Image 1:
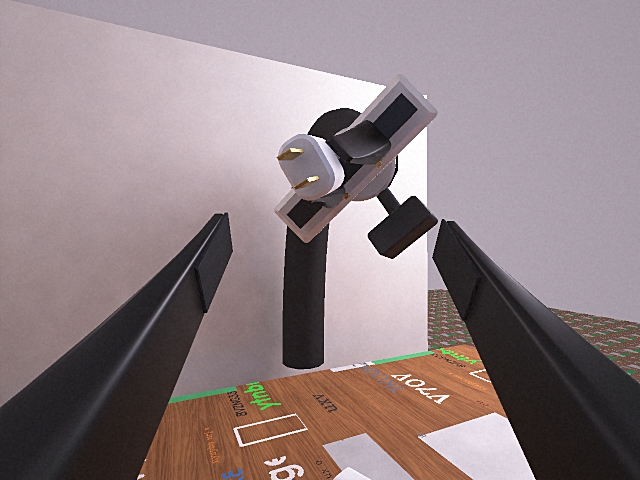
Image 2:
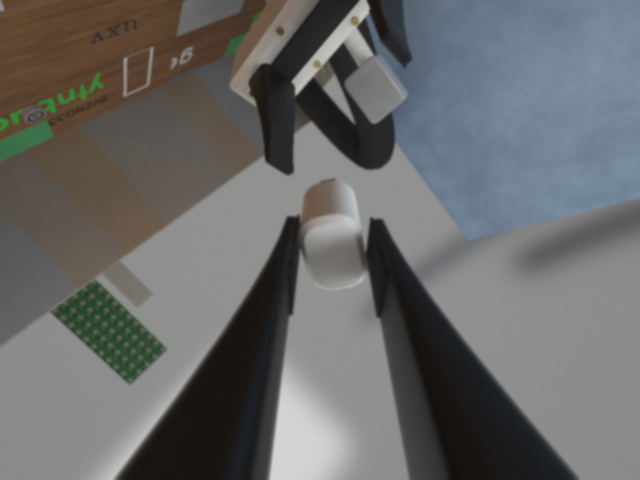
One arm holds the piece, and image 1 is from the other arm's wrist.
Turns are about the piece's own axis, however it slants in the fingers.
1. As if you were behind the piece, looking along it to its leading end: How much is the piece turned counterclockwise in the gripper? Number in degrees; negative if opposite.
15

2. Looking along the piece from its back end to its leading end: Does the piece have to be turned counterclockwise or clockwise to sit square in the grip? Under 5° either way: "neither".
Clockwise
